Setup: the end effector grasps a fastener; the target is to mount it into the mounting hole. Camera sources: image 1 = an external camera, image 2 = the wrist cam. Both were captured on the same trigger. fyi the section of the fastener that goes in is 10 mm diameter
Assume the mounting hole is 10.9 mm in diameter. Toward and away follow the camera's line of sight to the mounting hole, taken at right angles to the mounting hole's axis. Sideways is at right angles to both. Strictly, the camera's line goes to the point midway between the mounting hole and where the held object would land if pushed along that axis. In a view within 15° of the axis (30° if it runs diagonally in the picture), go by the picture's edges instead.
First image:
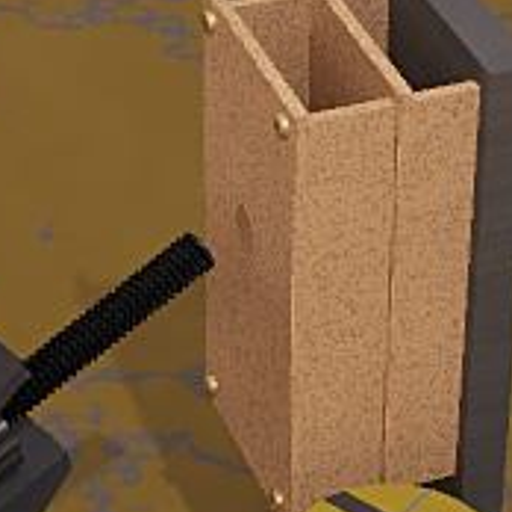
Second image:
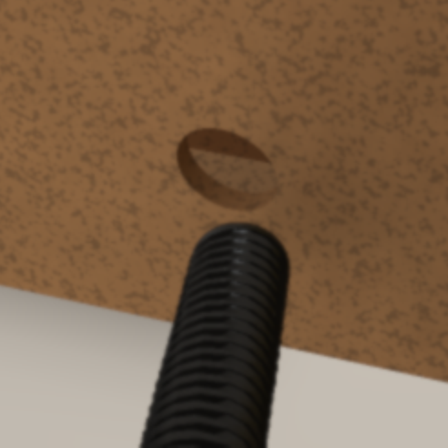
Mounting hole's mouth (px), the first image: (244, 230)
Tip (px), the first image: (200, 248)
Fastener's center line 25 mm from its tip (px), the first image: (111, 319)
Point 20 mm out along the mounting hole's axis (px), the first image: (156, 249)
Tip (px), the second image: (240, 265)
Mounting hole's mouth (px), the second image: (226, 170)
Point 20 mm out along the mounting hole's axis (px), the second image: (140, 317)
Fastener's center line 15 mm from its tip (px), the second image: (223, 350)
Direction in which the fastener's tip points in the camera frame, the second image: [0.00, -0.34, 0.94]
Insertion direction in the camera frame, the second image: [0.30, -0.58, 0.75]
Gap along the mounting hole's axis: 8.9 mm
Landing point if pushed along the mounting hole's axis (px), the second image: (274, 202)
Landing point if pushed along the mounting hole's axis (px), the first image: (239, 240)

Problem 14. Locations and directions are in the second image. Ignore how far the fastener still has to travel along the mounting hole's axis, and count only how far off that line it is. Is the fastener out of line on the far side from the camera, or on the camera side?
On the far side from the camera, 0.7 mm.

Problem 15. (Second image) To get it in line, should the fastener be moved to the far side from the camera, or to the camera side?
To the camera side, 0.7 mm.

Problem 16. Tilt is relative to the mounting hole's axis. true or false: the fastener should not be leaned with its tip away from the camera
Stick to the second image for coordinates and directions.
true

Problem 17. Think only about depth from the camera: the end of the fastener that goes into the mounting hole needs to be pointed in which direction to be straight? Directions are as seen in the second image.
Toward the camera

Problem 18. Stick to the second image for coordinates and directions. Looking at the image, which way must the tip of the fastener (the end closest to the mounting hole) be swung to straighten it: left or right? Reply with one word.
right

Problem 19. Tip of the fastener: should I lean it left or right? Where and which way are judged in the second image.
Right.
